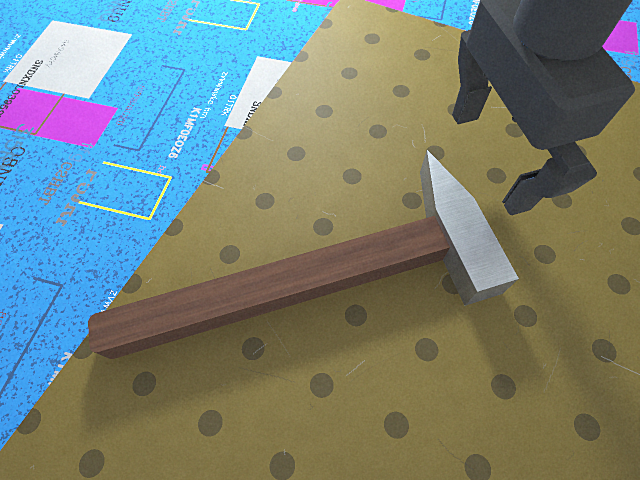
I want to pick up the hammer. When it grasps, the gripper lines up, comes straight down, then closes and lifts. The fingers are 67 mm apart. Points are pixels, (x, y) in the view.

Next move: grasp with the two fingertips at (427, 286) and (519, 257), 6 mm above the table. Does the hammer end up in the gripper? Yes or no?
Yes

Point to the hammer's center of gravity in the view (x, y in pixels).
(438, 241)
